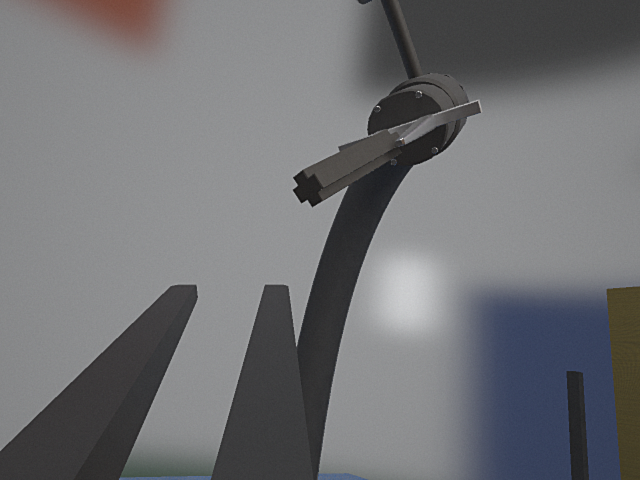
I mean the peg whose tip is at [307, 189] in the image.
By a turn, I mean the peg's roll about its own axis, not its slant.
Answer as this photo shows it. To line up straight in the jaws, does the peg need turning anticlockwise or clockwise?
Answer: clockwise
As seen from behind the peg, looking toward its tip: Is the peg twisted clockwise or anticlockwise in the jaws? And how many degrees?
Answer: clockwise, 17°
